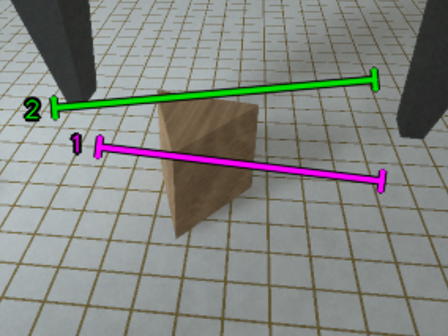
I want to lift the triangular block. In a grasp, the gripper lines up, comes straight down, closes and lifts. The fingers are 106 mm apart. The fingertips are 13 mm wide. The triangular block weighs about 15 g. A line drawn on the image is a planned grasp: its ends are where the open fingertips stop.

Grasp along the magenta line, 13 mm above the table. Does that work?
Yes.
